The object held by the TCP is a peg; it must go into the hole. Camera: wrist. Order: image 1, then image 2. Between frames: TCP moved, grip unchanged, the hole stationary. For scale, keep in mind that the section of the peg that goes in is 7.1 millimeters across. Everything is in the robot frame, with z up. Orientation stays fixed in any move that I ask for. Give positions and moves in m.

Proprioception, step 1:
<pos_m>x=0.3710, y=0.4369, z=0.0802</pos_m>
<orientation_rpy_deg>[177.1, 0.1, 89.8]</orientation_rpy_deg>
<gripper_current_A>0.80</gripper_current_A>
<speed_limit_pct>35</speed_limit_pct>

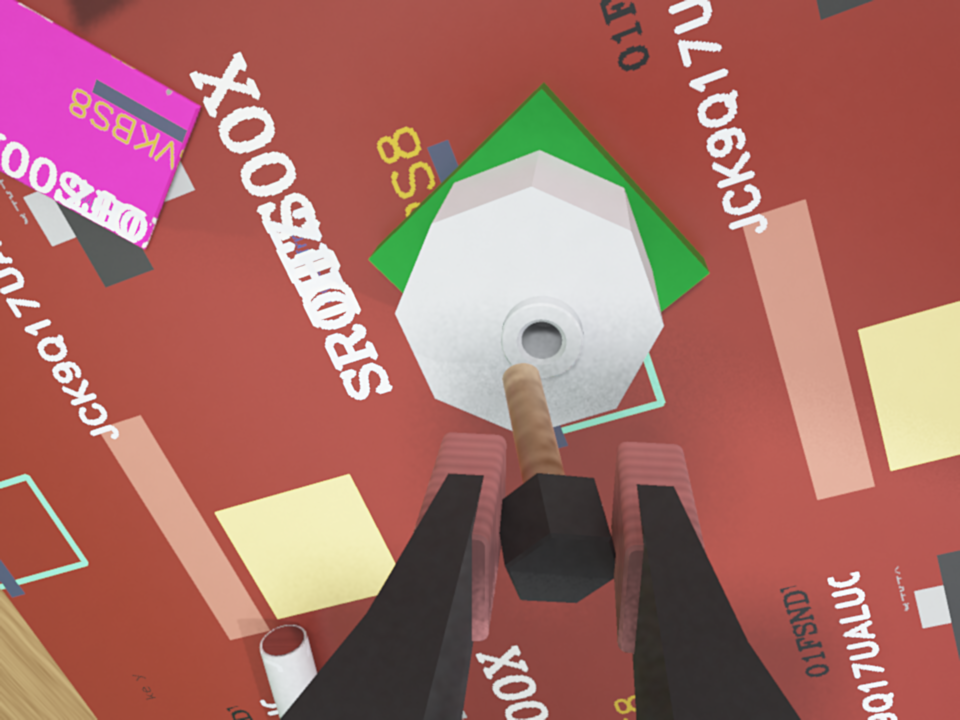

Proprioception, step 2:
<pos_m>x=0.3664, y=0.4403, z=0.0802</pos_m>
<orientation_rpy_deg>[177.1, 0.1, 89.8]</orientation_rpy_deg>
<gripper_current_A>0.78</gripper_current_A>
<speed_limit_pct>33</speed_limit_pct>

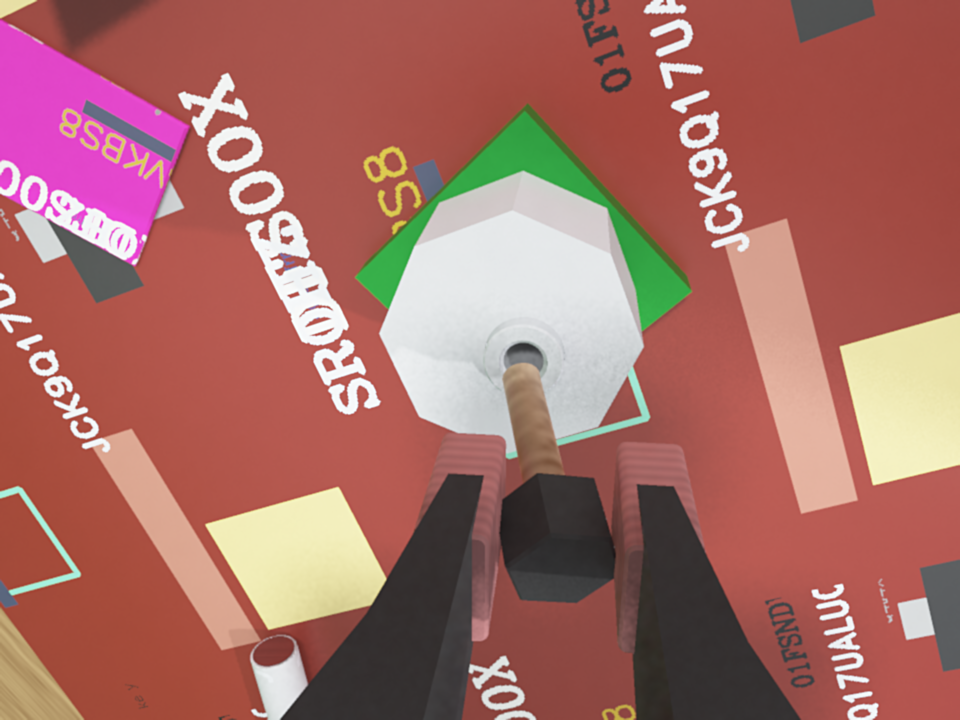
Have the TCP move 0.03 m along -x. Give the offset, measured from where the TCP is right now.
x=-0.0300, y=0.0000, z=0.0000
